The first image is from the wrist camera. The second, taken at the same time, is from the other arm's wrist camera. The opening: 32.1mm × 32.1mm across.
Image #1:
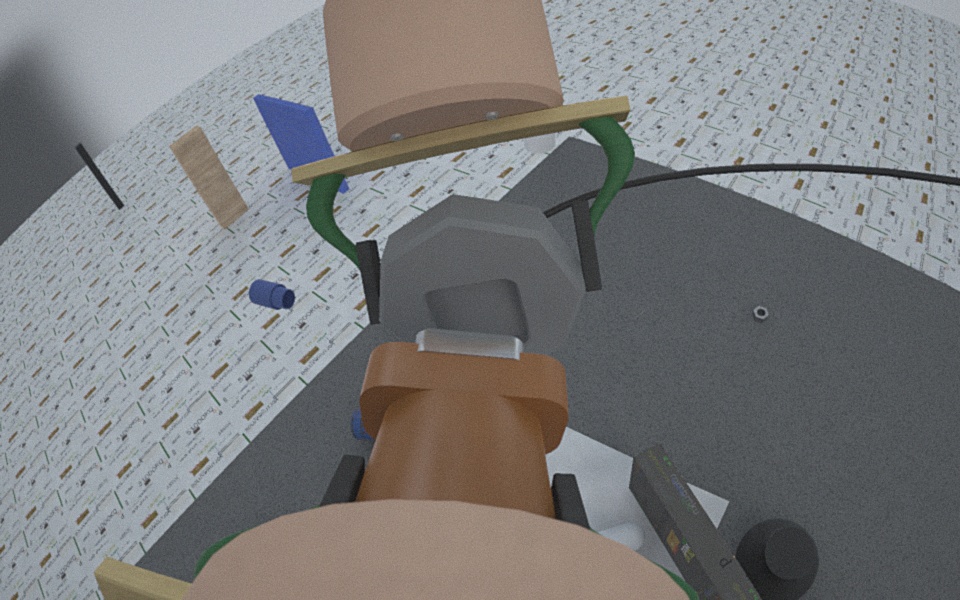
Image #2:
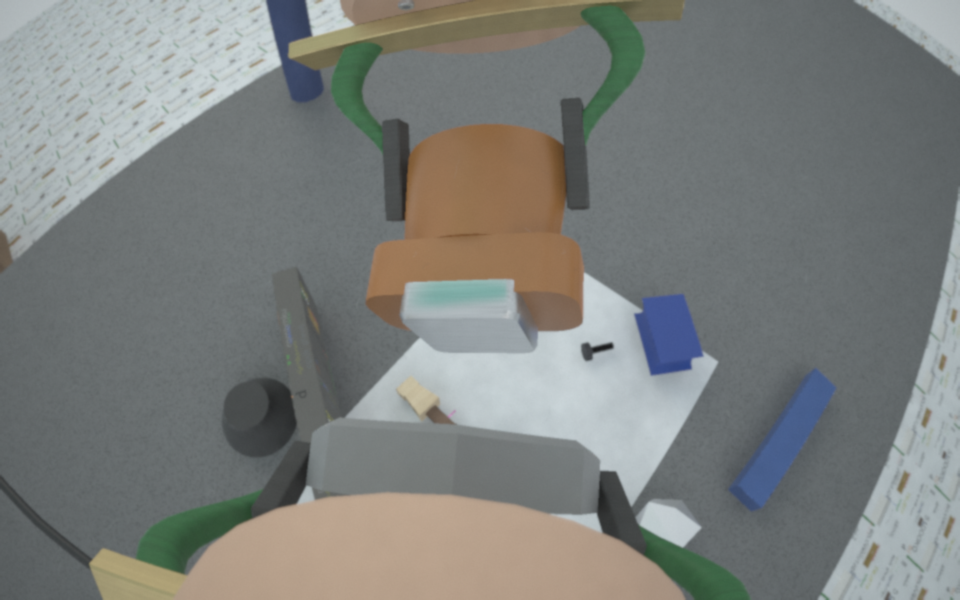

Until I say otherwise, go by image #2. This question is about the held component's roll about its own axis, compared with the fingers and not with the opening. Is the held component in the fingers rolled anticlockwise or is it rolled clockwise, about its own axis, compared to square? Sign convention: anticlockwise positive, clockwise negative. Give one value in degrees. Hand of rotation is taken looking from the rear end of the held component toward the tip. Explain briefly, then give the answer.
Across its tip, its midline runs from x=419, y=337 to x=526, y=337
Square in the fingers, that would run from x=419, y=337 to x=526, y=337
So it's rolled about 0°
So: 0
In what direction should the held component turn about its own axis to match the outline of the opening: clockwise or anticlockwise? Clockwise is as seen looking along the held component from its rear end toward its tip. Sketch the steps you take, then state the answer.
Across its tip, its midline runs from x=419, y=337 to x=526, y=337
Matched to the opening, that would run from x=415, y=331 to x=526, y=342
So it's rolled about 18° clockwise
So: Anticlockwise
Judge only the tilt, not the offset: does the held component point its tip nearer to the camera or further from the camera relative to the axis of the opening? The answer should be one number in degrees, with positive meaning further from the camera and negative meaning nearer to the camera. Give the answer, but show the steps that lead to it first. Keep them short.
Tip at x=471, y=337
50 mm back along its center line: x=486, y=180
If it were straight, that would be at x=486, y=180
The difference has a component of 0.0 px nearer to the camera
At about 1.83 px/mm, that's 0.0 / 1.83 = 0.0 mm
Its rear end leans asin(0.0 / 50) = 0° that way
So: 0
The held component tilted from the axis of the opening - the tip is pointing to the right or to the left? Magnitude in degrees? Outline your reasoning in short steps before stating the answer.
Tip at x=471, y=337
50 mm back along its center line: x=486, y=180
If it were straight, that would be at x=486, y=180
The difference has a component of 0.0 px to the left
At about 3.28 px/mm, that's 0.0 / 3.28 = 0.0 mm
Its rear end leans asin(0.0 / 50) = 0° that way
So: 0°
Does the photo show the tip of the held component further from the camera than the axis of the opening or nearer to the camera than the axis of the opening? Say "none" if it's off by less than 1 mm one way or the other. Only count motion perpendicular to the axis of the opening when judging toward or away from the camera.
Nearer
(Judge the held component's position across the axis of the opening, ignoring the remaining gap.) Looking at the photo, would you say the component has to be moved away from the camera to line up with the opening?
Yes
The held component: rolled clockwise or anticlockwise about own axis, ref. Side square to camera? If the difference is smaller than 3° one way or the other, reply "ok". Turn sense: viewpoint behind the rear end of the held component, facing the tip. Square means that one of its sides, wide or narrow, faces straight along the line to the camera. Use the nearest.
Clockwise
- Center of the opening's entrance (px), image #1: x=478, y=320
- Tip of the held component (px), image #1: x=467, y=365
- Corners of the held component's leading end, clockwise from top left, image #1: x=419, y=327, x=521, y=336, x=510, y=399, x=420, y=391
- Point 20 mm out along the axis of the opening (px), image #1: x=475, y=362
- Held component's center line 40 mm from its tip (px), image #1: x=458, y=479
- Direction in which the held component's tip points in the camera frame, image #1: [0.05, -0.67, 0.75]
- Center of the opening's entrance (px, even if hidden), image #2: x=460, y=444
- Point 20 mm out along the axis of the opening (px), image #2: x=467, y=372
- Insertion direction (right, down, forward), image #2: [-0.08, 0.93, -0.36]
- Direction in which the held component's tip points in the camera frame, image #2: [-0.08, 0.93, -0.36]
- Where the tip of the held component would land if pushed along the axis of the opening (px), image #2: x=461, y=442
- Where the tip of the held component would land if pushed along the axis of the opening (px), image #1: x=472, y=305
